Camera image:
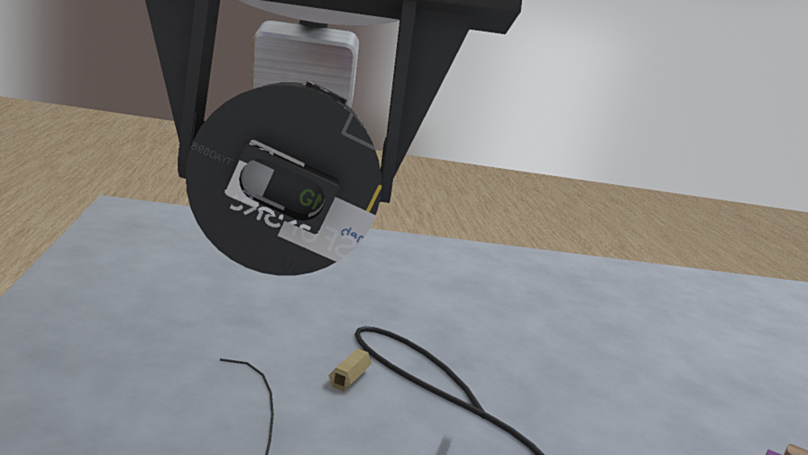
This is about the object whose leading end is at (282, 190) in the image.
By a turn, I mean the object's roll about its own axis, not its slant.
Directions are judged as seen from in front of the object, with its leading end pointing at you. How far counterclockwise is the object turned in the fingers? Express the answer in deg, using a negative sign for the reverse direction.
-19
